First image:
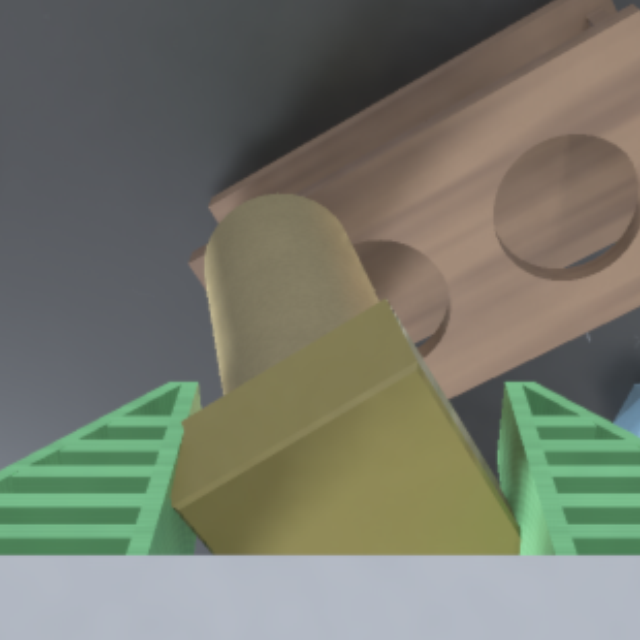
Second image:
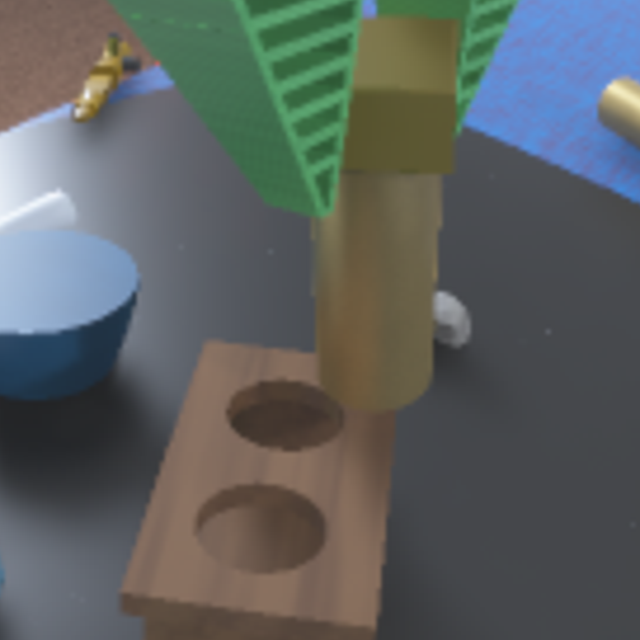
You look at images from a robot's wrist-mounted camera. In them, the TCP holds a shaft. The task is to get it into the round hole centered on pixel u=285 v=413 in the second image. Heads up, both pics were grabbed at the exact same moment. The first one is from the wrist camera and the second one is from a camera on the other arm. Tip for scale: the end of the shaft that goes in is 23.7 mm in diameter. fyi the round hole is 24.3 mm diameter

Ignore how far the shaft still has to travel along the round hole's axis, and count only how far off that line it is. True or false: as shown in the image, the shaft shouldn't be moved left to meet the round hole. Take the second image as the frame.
False
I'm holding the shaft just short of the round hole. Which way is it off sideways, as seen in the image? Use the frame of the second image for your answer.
Right.
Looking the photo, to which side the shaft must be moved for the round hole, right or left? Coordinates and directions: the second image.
Left
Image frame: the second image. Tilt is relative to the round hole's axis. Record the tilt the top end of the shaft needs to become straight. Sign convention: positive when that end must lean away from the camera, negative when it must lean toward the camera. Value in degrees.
9°
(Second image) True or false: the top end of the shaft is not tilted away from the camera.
True
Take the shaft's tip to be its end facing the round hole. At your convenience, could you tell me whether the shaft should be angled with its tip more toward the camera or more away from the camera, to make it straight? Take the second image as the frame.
Toward
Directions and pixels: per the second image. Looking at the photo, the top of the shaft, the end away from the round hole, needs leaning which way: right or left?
right
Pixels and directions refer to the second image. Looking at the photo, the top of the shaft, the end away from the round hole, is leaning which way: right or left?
left
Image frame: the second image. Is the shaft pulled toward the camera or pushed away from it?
pushed
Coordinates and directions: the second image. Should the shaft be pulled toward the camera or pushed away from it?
pulled
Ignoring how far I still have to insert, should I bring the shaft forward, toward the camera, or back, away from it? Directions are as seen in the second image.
I should bring it forward.
